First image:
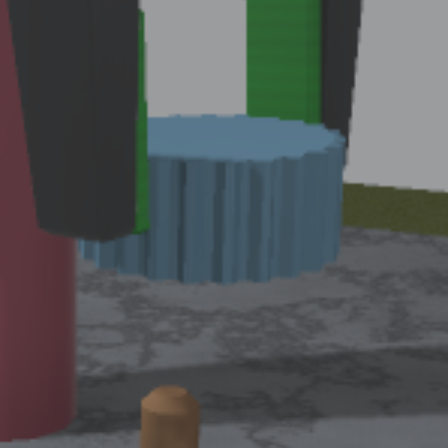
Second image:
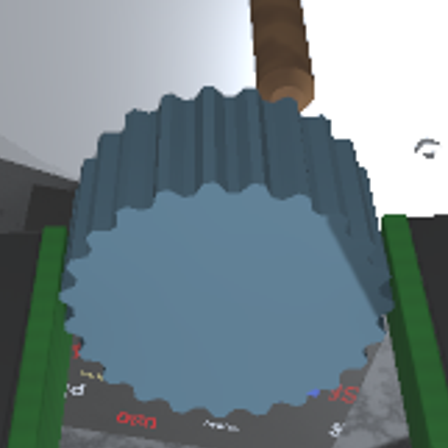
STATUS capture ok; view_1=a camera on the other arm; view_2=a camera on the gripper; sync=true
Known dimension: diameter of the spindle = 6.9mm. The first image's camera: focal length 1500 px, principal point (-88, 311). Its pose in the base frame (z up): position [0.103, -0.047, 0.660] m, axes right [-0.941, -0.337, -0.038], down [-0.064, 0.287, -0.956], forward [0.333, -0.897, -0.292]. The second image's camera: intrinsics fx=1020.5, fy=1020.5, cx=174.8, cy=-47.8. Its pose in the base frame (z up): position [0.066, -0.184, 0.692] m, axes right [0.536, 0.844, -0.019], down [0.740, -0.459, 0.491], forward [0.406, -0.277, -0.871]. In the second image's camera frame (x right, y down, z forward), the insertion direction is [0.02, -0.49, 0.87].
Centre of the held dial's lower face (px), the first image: (206, 249)
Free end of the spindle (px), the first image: (170, 391)
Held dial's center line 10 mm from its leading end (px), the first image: (208, 166)
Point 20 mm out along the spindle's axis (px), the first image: (172, 226)
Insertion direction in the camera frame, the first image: [0.04, 0.96, 0.29]
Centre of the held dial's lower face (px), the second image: (222, 205)
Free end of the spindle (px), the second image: (287, 99)
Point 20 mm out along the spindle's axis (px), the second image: (303, 225)
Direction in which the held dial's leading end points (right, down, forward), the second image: [0.02, -0.49, 0.87]
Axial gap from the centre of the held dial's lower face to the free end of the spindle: 0.0155 m
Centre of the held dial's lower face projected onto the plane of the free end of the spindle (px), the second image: (219, 110)
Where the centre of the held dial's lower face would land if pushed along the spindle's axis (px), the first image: (204, 373)

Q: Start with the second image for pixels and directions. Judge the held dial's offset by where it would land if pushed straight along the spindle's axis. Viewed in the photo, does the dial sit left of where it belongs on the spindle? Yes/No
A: Yes

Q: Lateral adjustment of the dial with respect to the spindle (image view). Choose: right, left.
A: Right

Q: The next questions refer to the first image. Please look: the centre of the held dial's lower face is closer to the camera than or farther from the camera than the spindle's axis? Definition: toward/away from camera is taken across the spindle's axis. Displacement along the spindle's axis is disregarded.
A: Farther

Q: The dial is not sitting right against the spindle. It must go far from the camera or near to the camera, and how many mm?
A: Near to the camera, by 6.8 mm.
